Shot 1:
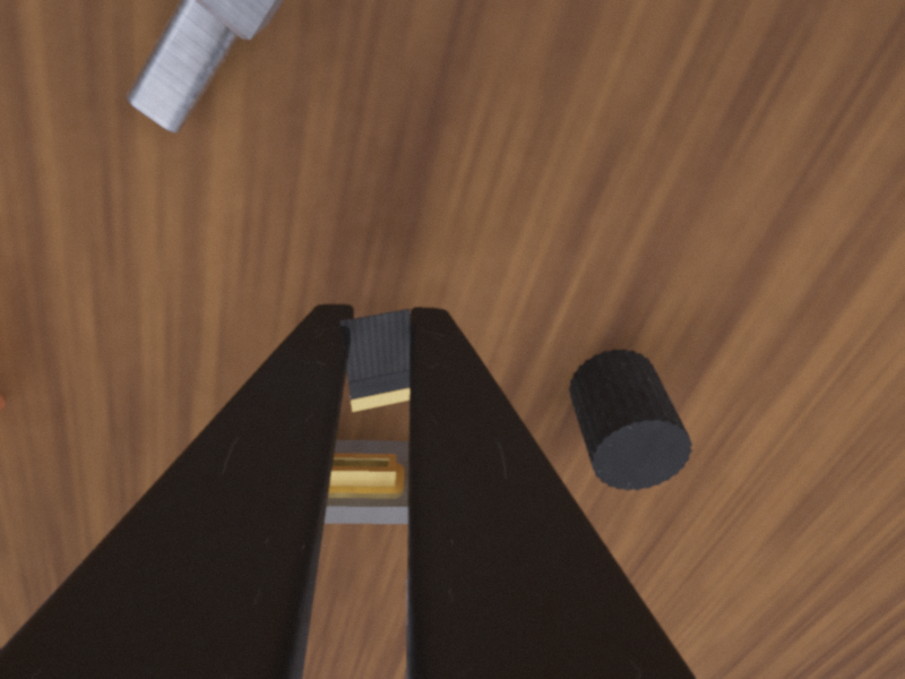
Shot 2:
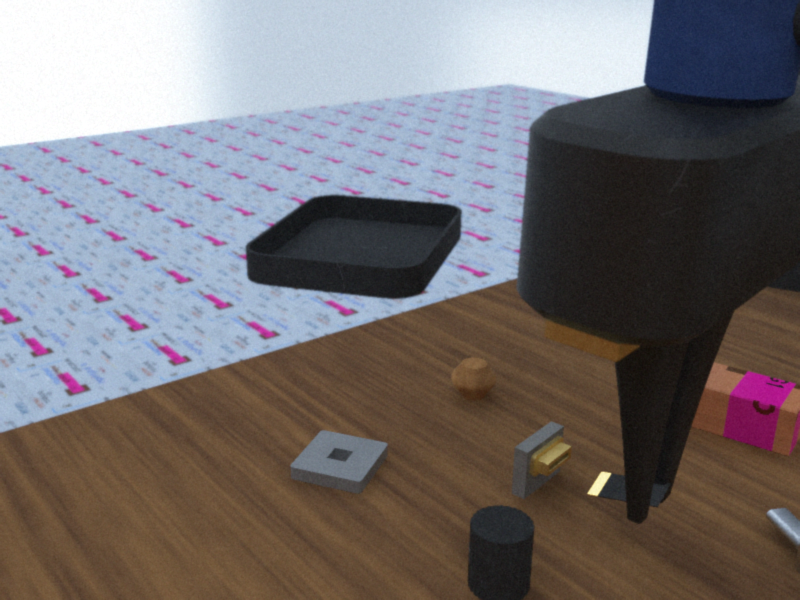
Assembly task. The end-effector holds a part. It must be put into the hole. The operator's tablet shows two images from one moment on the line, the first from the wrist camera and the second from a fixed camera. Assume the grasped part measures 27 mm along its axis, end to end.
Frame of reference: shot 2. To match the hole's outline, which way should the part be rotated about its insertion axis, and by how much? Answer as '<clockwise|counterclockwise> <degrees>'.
clockwise 14
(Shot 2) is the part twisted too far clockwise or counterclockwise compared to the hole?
counterclockwise
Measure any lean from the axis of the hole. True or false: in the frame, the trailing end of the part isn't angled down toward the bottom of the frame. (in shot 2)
True
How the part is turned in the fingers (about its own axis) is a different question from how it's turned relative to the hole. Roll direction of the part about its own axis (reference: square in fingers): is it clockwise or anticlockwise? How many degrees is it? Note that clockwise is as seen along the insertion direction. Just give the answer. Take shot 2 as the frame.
anticlockwise, 14°
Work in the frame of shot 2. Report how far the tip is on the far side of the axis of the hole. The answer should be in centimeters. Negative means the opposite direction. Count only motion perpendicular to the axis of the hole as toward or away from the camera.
-0.50
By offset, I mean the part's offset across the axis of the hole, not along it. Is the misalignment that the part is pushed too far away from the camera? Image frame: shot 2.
No
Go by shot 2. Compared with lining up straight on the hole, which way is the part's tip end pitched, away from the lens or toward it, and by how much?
Away from the lens, 5°
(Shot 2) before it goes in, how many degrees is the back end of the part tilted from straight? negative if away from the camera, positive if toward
+5°
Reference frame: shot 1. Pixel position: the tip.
(382, 404)
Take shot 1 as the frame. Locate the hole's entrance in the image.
(357, 462)
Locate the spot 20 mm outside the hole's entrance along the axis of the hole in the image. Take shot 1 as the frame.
(356, 396)
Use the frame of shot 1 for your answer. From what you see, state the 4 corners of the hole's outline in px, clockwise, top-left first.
(326, 458), (388, 459), (388, 466), (325, 465)
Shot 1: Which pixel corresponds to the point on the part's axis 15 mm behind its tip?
(378, 358)
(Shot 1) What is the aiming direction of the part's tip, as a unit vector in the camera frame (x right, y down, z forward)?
[-0.04, 0.66, 0.75]
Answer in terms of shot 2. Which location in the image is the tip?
(594, 483)
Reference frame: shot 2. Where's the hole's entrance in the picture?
(559, 461)
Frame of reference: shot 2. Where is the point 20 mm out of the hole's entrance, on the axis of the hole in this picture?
(605, 480)
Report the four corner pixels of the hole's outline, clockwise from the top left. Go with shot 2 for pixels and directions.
(550, 466), (569, 451), (568, 456), (549, 470)
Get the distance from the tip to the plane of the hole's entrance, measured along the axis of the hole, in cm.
1.86 cm
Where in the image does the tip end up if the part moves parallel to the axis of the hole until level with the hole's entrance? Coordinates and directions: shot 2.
(552, 465)
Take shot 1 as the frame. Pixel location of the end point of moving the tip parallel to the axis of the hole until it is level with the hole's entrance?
(381, 465)
